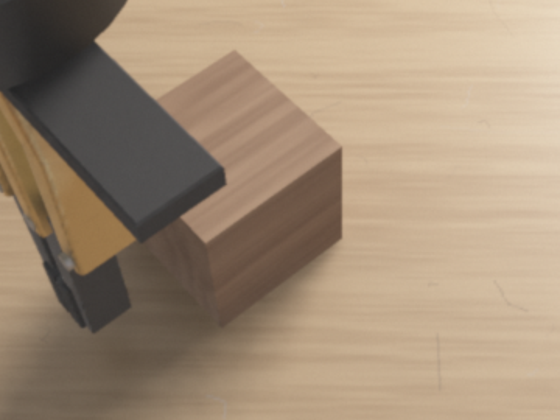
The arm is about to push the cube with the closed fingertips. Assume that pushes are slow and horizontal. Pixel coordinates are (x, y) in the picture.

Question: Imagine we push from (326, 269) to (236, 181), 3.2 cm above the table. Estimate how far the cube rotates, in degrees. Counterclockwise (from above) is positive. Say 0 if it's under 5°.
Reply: 0
